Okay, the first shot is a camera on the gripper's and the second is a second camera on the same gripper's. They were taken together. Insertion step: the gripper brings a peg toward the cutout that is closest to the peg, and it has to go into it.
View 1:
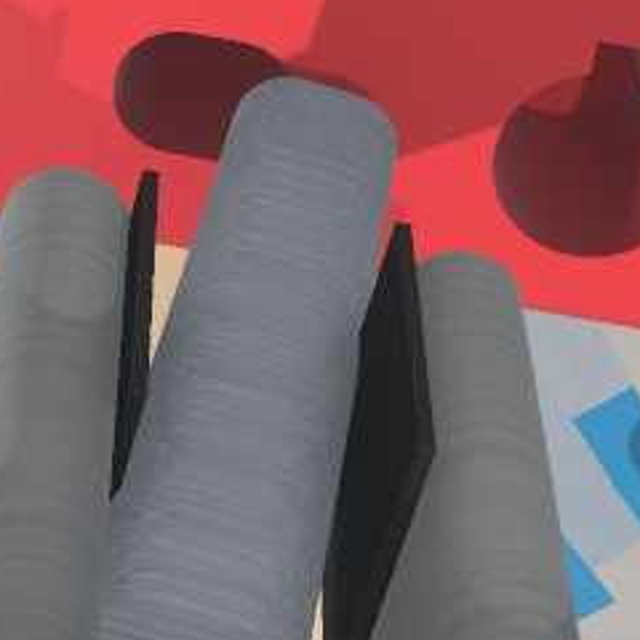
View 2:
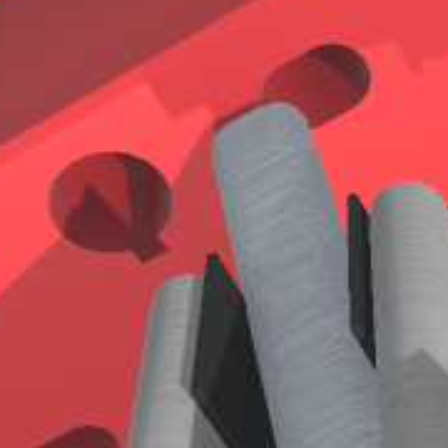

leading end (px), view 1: (315, 136)
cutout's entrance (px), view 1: (205, 97)
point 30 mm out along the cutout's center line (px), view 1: (179, 285)
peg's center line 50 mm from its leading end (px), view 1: (224, 495)
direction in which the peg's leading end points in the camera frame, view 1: [0.13, -0.33, 0.93]
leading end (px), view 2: (260, 141)
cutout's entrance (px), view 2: (315, 88)
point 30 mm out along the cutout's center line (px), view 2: (342, 230)
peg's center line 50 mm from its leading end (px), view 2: (335, 403)
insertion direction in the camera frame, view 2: [-0.10, -0.49, 0.87]
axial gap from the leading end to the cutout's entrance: 4.2 mm
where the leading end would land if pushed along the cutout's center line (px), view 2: (257, 123)
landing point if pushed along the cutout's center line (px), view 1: (316, 113)
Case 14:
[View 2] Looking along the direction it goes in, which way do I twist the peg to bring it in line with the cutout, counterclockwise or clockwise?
Twist it 4° counterclockwise.
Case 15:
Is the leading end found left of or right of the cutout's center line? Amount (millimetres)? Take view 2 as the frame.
left, 7.9 mm
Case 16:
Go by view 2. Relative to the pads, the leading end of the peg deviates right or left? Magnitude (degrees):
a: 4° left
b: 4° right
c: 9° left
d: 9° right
c
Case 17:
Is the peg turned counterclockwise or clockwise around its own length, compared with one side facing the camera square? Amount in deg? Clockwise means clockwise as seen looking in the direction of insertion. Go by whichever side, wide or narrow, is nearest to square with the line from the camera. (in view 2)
counterclockwise, 14°
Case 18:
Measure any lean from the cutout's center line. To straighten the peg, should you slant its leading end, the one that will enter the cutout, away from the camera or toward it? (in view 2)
toward
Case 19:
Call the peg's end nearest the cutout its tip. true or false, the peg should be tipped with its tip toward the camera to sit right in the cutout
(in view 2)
true
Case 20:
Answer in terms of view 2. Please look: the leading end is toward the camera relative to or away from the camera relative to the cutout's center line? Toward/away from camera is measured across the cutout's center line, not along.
away
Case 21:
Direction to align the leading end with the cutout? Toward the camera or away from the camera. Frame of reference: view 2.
toward
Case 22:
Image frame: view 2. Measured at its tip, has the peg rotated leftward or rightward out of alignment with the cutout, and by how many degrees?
Leftward, 5°
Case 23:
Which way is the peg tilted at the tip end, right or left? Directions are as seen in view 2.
Left
